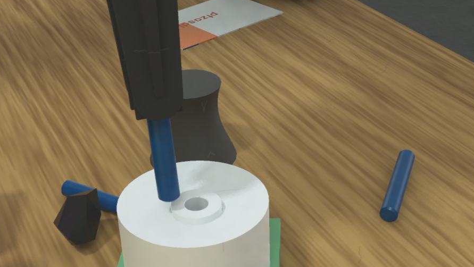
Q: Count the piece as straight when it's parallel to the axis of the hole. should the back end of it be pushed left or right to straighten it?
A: right
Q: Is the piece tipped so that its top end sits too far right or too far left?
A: left
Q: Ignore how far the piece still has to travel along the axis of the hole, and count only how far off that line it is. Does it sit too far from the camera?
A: No.
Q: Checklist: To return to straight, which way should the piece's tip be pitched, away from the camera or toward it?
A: The tip should be pitched 4° away from the camera.
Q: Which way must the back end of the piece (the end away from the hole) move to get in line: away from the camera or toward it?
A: Toward it
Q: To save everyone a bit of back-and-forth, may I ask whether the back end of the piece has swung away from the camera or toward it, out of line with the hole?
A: Away
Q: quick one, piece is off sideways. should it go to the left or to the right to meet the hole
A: to the right
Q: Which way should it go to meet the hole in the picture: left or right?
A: Right
